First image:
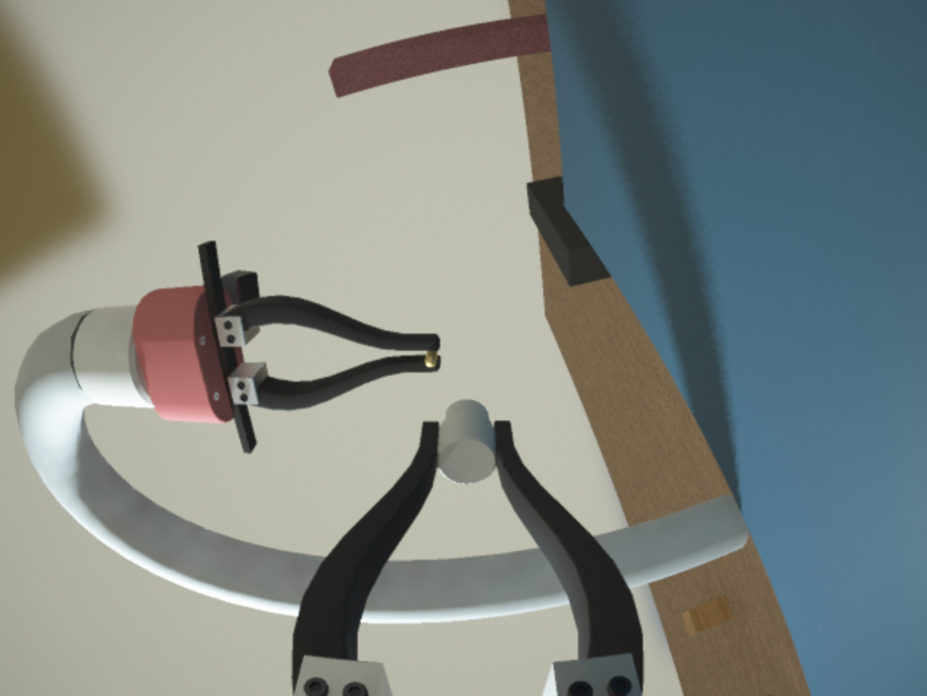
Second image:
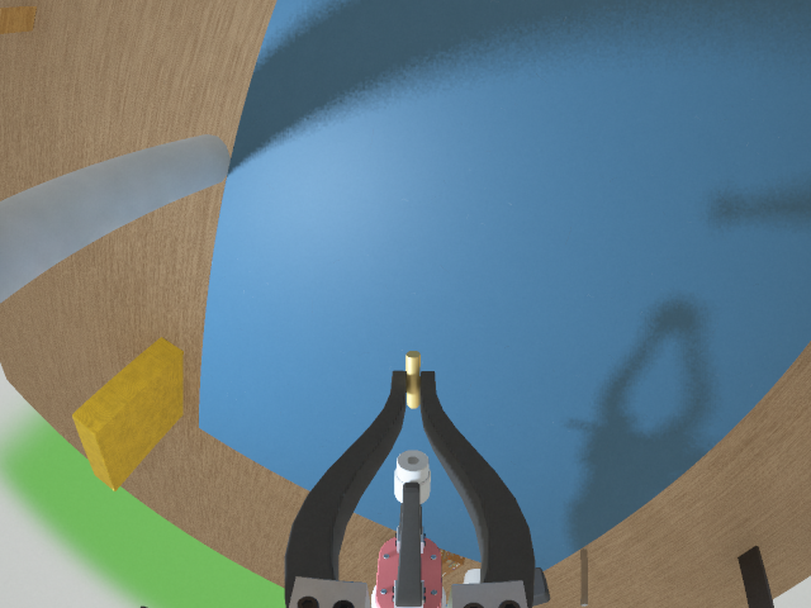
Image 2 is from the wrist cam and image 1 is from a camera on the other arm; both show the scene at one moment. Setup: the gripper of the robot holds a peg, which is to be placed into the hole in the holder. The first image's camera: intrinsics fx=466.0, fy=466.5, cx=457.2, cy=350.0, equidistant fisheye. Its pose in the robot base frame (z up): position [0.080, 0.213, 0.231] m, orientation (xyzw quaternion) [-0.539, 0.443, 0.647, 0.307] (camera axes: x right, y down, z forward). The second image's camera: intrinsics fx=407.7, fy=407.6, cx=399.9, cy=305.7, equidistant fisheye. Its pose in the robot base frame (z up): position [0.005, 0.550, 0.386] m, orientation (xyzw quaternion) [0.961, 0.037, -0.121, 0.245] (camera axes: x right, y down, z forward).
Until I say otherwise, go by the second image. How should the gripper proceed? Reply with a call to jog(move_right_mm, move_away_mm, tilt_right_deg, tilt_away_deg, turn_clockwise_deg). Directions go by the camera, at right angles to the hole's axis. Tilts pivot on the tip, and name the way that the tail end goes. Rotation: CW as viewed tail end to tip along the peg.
jog(0.2, 17.7, 1, 1, 0)
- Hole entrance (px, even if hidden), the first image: [466, 418]
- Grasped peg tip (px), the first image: [430, 363]
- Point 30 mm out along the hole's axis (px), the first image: [466, 383]
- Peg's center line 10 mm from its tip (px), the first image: [431, 355]
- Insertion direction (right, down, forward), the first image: [-0.01, 0.40, -0.91]
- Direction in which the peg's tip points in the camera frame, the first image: [0.00, 0.39, -0.92]
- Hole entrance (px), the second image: [413, 460]
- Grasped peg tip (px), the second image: [413, 407]
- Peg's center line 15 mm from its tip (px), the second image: [413, 380]
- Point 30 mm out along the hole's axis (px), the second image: [413, 420]
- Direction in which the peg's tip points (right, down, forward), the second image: [0.02, 0.91, 0.41]
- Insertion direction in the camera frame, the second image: [0.00, 0.92, 0.40]
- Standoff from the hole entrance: 52 mm
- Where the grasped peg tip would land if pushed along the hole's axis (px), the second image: [412, 483]
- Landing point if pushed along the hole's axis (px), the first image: [422, 419]
